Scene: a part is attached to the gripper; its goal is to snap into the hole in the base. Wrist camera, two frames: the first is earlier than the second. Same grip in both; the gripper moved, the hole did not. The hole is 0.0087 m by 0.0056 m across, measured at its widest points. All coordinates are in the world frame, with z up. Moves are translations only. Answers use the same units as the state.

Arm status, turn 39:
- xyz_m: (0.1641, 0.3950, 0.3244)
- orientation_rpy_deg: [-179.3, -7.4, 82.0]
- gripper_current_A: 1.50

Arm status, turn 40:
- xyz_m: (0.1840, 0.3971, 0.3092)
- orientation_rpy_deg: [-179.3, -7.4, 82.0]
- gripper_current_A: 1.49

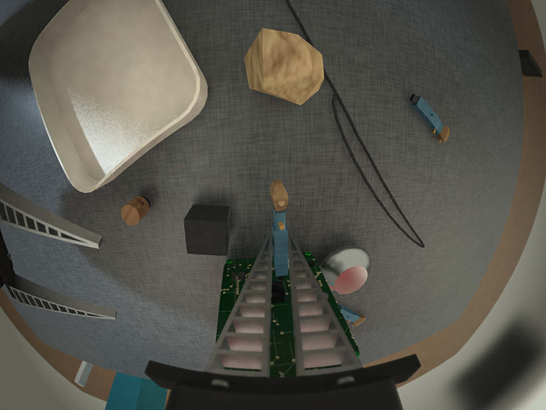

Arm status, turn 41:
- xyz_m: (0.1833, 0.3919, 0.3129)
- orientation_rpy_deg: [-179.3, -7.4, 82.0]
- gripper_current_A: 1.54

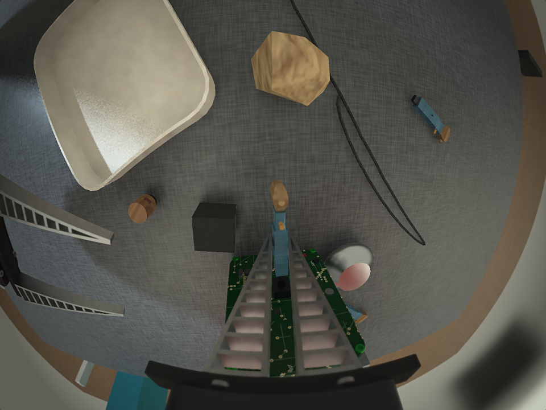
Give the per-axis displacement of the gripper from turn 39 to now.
(0.0192, -0.0031, -0.0115)

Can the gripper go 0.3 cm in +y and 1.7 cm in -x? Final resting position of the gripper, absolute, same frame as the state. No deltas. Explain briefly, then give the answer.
Now at (0.1833, 0.3919, 0.3129)
Move by (-0.0170, 0.0030, 0.0000)
x: 0.1833 - 0.0170 = 0.1663
y: 0.3919 + 0.0030 = 0.3949
z: 0.3129 + 0.0000 = 0.3129
Answer: (0.1663, 0.3949, 0.3129)
